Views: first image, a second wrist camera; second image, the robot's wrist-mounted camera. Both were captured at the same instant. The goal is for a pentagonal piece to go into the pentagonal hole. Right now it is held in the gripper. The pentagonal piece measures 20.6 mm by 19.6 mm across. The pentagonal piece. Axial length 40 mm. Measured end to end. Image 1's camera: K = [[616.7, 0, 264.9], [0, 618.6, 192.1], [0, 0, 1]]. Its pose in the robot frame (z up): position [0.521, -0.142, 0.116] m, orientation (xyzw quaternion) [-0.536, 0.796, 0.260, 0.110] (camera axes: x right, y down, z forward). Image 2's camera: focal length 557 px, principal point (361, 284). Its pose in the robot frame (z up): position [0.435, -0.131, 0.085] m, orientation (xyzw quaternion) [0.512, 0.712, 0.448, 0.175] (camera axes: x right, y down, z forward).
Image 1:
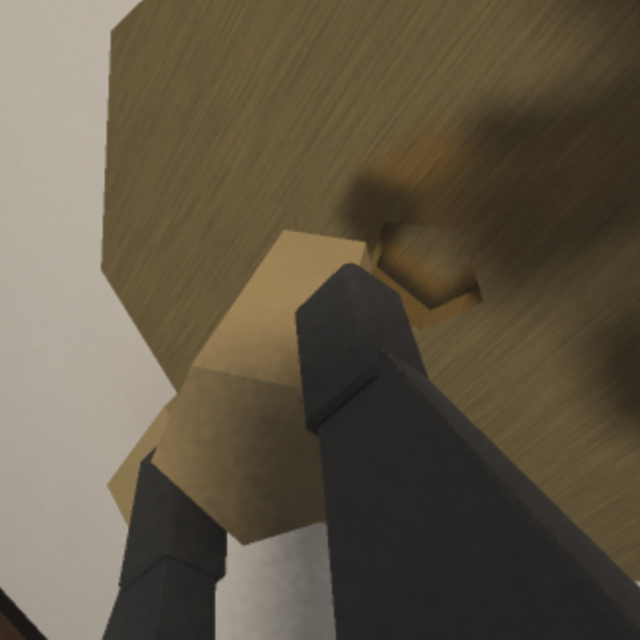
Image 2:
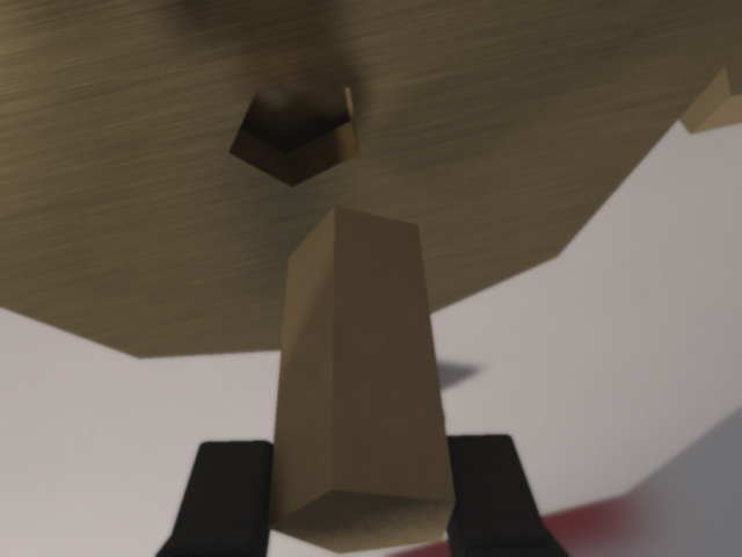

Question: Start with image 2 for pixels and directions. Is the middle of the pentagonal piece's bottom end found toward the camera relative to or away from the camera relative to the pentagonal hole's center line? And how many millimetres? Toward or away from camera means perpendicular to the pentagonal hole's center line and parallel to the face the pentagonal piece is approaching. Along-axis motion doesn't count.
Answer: 11.6 mm away
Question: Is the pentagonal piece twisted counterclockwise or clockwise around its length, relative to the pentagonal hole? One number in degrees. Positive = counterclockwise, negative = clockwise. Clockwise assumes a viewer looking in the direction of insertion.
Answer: -7
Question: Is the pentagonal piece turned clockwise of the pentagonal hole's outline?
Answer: Yes.
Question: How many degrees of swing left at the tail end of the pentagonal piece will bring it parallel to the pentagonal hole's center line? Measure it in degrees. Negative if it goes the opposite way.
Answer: -10
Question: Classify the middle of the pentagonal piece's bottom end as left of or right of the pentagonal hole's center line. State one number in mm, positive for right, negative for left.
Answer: 4.6
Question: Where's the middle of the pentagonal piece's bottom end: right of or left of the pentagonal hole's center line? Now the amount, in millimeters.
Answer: 4.6 mm right
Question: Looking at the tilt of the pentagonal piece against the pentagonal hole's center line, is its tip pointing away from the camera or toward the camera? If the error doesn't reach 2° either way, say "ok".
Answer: Away
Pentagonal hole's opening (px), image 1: (420, 274)
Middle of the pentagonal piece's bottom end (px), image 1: (318, 288)
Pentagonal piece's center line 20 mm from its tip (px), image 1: (292, 352)
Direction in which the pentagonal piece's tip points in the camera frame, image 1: [0.25, -0.26, 0.93]
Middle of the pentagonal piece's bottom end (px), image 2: (358, 256)
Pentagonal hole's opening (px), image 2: (298, 136)
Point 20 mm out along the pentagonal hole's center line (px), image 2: (320, 236)
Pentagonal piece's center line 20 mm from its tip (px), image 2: (362, 366)
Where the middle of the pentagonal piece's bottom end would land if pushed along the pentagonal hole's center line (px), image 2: (338, 181)
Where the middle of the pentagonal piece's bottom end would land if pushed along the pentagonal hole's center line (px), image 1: (353, 249)
